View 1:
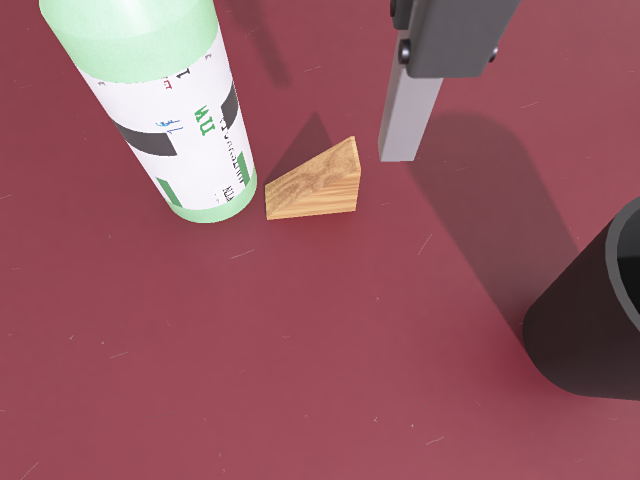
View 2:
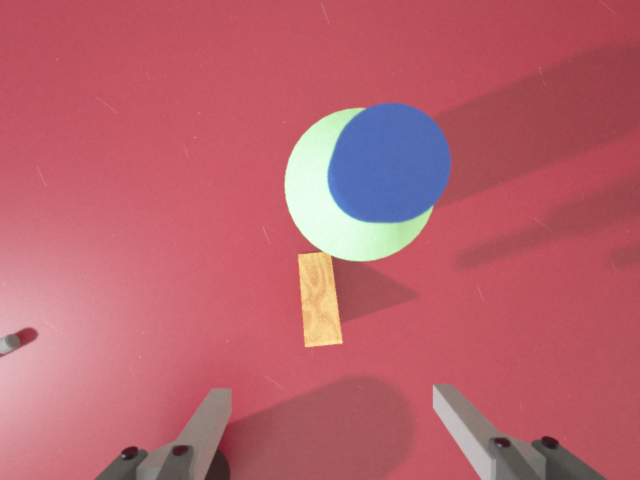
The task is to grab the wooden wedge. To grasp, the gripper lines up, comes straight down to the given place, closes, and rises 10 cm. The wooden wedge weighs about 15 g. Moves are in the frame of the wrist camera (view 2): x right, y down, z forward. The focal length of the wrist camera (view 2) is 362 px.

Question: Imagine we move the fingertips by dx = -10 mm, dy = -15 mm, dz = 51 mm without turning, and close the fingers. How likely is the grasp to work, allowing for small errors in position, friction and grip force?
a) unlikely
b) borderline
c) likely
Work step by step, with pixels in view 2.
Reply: Open fingertips: (236, 334) and (388, 332)
Their height above the table: 43 mm
Way in: clear.
Between the pads: nothing. They close 4 mm short of it.
Answer: a

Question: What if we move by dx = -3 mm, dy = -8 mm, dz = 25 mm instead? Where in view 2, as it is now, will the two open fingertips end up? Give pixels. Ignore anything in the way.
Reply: (237, 361) and (412, 358)

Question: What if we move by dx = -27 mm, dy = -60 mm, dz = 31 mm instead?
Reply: (194, 258) and (363, 257)
